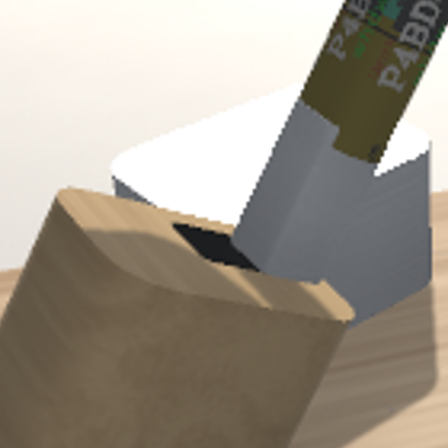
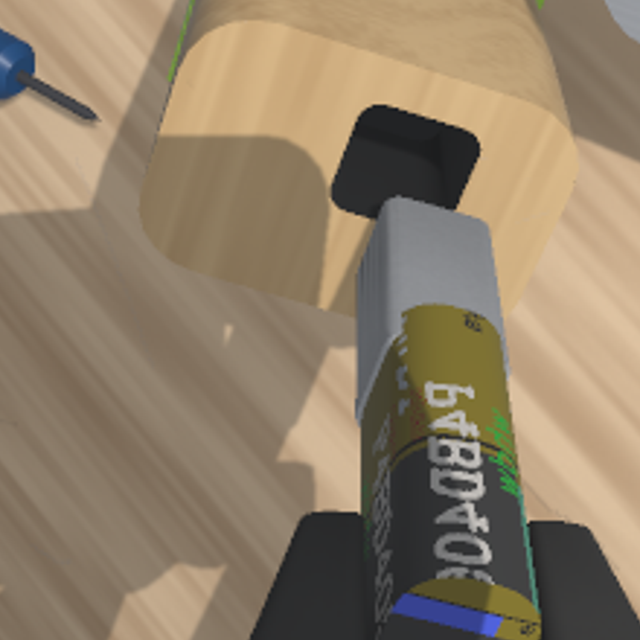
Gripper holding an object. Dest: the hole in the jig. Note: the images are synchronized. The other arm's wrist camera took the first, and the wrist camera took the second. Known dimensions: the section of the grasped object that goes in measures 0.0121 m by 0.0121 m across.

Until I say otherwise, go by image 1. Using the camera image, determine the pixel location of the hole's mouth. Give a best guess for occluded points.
(221, 247)

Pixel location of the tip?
(274, 262)

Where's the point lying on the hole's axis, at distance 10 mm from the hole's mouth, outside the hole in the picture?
(248, 191)

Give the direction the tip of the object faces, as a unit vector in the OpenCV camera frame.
[-0.45, 0.88, 0.17]

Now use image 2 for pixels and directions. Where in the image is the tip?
(422, 250)

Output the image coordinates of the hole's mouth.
(404, 171)

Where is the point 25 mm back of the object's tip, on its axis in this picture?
(432, 398)

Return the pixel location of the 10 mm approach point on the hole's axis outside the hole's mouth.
(406, 220)

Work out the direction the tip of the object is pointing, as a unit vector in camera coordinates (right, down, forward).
[0.03, -0.46, 0.89]

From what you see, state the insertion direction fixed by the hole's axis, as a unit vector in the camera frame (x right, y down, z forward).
[0.03, -0.46, 0.89]

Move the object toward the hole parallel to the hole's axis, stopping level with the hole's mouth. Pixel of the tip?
(421, 238)

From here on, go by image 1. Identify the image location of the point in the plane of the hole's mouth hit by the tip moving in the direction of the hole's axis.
(268, 275)

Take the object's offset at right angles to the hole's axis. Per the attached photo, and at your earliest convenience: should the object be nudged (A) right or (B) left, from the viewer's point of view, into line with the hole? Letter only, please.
B

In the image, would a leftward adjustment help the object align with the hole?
Yes

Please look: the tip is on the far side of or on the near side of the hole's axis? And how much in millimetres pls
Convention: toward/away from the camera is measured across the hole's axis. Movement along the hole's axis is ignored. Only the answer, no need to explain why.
3 mm to the near side

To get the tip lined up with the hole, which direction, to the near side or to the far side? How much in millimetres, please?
3 mm to the far side

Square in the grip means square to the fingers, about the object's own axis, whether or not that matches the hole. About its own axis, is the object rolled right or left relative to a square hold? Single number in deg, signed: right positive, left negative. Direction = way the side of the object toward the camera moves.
-15
